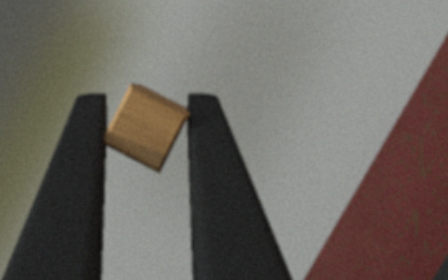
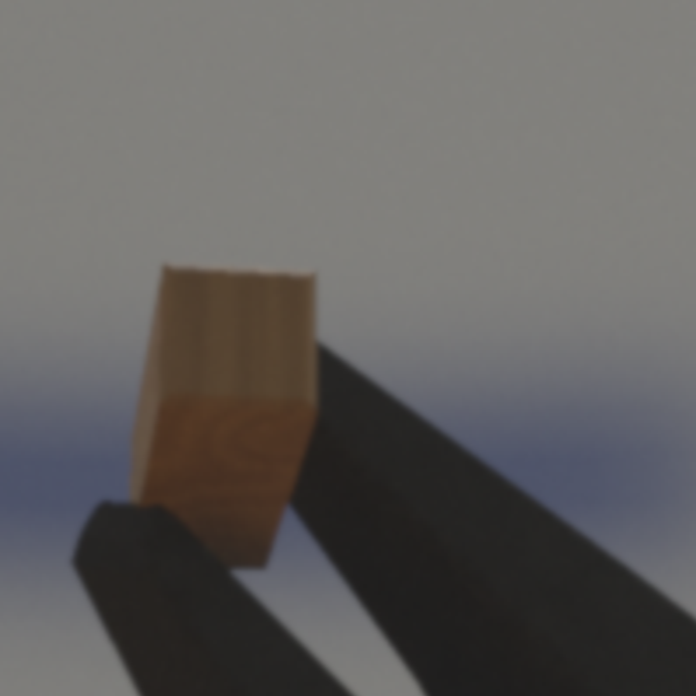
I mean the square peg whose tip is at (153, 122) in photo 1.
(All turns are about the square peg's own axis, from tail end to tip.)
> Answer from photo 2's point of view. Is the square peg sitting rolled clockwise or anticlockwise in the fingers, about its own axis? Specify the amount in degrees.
Anticlockwise, 27 deg
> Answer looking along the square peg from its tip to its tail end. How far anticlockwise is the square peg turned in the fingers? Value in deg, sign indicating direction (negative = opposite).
27
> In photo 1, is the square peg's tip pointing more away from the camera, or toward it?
Away
